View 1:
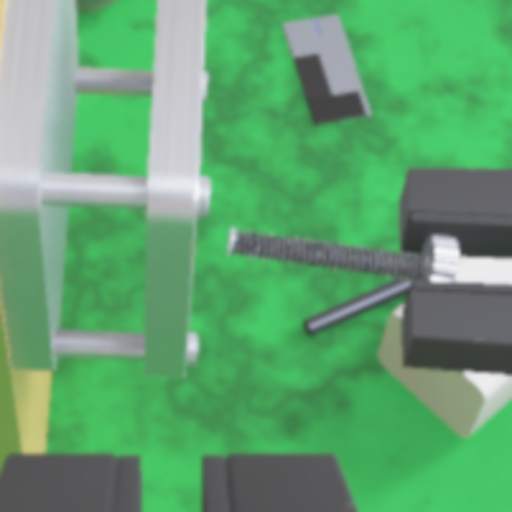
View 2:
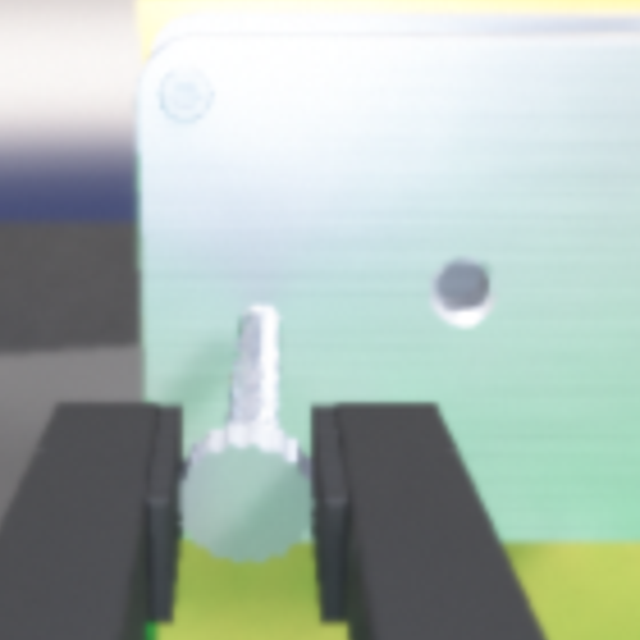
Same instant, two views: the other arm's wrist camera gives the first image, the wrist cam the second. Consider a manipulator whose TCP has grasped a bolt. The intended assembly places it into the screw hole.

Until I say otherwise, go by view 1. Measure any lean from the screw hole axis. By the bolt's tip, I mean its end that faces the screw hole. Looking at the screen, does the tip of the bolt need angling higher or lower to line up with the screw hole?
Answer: Lower
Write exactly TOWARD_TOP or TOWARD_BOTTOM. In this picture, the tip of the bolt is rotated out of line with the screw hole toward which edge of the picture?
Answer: TOWARD_TOP
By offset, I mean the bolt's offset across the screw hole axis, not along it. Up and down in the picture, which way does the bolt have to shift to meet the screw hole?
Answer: Up
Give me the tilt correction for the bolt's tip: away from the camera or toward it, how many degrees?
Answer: Away from the camera, 4°
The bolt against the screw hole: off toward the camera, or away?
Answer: toward the camera
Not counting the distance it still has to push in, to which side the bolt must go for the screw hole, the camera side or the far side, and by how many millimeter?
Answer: To the far side, 12 mm.
